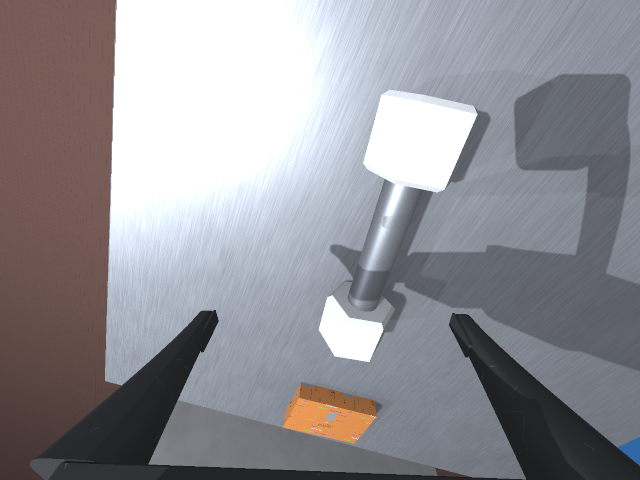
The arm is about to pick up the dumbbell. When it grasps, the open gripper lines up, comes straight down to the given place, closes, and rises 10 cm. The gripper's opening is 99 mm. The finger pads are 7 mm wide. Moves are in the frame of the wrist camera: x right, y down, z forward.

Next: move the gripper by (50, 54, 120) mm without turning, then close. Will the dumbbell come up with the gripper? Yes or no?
No

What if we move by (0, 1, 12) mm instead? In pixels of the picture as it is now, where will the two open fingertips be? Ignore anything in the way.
(227, 311) and (437, 313)

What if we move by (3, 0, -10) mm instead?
(215, 322) and (472, 326)
